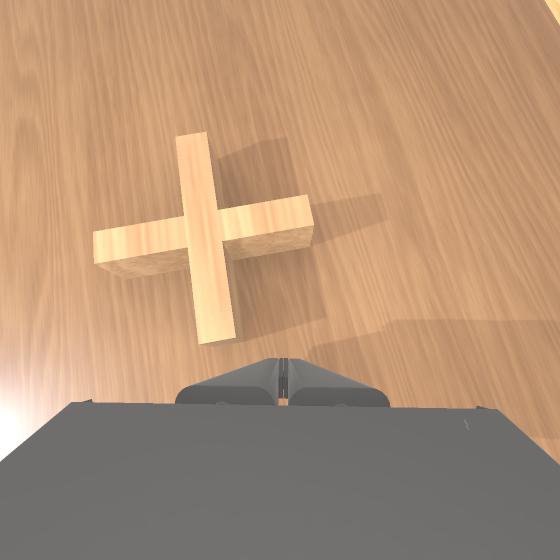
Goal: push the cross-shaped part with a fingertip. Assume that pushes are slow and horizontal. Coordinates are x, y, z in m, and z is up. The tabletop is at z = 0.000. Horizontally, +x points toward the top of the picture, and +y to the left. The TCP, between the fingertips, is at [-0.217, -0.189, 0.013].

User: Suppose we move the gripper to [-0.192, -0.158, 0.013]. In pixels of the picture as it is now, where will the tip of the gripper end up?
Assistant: [219, 313]

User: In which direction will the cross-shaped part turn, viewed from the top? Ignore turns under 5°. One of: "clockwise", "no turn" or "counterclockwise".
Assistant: clockwise

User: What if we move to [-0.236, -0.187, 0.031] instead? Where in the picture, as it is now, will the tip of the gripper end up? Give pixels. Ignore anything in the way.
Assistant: [278, 417]

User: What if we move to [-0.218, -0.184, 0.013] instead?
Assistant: [272, 369]
